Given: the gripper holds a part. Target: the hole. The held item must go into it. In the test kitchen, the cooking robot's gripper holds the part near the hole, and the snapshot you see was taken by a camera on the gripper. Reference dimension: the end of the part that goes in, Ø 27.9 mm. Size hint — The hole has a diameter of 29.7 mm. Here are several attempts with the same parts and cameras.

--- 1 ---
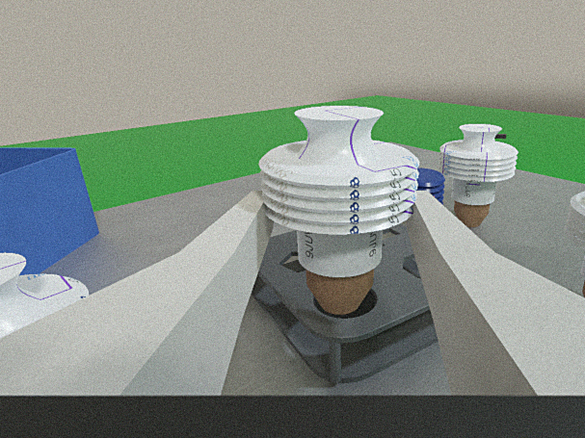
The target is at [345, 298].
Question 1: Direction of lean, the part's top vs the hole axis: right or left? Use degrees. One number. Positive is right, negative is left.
1
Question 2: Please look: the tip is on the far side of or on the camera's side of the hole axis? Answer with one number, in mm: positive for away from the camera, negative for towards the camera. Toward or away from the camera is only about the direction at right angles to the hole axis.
-23.3
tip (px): [340, 302]
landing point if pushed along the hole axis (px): [340, 329]

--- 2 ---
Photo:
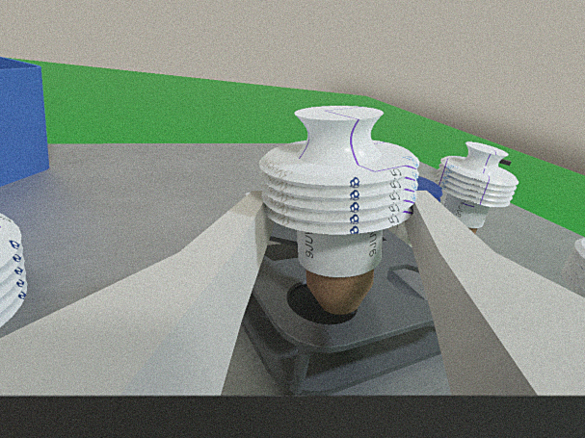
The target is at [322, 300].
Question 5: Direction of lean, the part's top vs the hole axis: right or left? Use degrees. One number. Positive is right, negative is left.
-12
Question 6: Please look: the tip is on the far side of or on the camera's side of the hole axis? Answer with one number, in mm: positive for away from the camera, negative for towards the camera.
-3.3
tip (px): [340, 302]
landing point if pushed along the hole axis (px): [338, 309]

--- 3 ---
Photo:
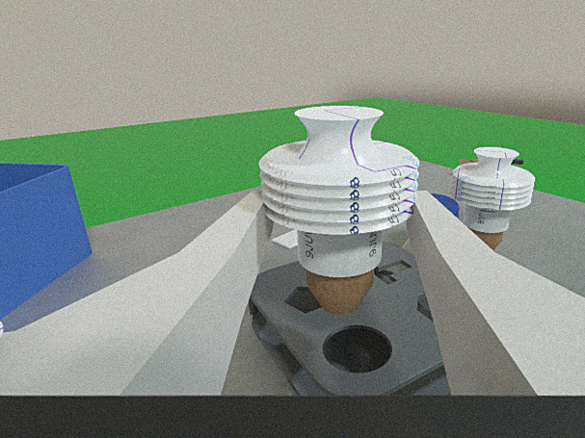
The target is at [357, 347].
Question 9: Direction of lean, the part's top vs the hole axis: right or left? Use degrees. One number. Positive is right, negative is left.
0
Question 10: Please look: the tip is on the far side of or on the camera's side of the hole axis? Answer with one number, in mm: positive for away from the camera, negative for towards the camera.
-1.4
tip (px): [340, 302]
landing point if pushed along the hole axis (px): [340, 349]

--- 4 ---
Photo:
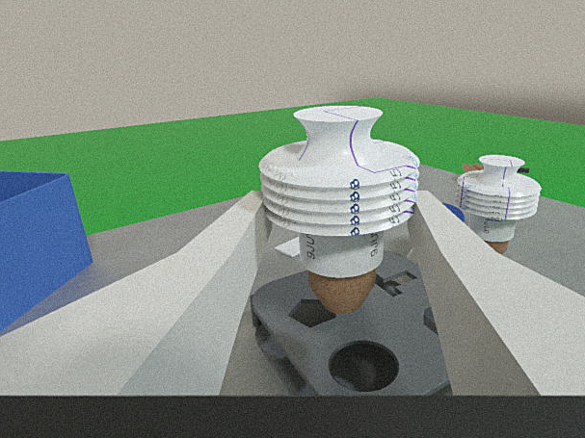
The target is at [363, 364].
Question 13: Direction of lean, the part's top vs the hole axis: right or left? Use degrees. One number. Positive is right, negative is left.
-1
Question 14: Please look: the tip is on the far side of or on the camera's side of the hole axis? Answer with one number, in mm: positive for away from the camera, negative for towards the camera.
4.7
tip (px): [342, 301]
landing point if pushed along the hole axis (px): [342, 356]

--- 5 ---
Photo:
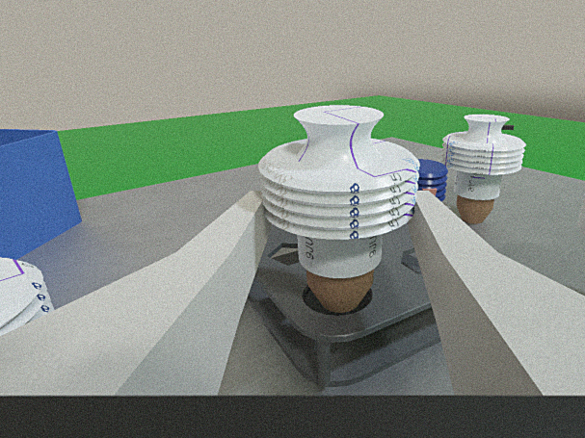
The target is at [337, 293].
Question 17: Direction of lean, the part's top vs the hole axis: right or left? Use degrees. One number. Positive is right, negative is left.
0
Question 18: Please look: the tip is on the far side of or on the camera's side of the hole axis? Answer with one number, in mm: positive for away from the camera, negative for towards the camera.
-7.5
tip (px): [340, 300]
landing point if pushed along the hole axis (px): [340, 303]
